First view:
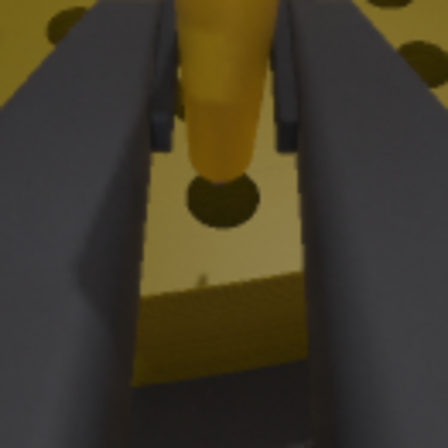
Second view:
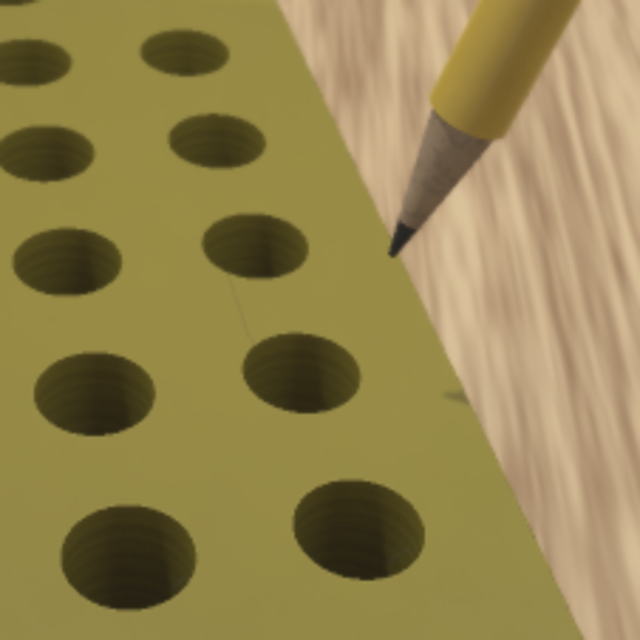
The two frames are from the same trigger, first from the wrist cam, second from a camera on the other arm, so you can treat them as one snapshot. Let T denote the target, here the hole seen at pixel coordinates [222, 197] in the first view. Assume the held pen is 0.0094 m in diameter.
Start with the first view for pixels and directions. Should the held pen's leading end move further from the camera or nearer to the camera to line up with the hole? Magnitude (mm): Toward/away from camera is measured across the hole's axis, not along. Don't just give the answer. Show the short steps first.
The first view: leading end at (219, 185), hole at (222, 197)
The second view: leading end at (391, 254), hole at (301, 372)
Let g be the gap along the axis, d the offset away from the first view's camera, and s the offset to the right in the first view
s ≈ -0.7 mm
In the first view it looks 2.1 mm out along the axis: 0.52 g + 0.85 d = 2.1
In the second view it looks 14.2 mm out along the axis: 0.75 g - 0.08 d + 0.65 s = 14.2
Solving: g = 18.6 mm, d = -8.9 mm
Answer: Further, 8.9 mm
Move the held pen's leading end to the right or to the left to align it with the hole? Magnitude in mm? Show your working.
Leading end at (219, 185), hole at (222, 197)
Gap along the axis ≈ 18.5 mm
Pushed straight in, it lands at (218, 236)
Its miss has a component of 3.5 px to the left
Scale that way ≈ 5.3 px/mm
Offset = 3.5 / 5.3 = 0.7 mm
Answer: Right, 0.7 mm
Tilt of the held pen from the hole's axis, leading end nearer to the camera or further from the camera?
Further
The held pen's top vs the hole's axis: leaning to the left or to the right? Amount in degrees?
Right, 1 degree
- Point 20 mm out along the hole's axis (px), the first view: (223, 137)
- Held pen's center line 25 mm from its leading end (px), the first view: (220, 141)
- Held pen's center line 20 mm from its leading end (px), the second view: (467, 116)
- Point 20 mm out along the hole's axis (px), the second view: (315, 238)
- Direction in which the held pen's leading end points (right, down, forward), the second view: [-0.36, 0.81, 0.46]
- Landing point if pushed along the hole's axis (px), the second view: (375, 378)
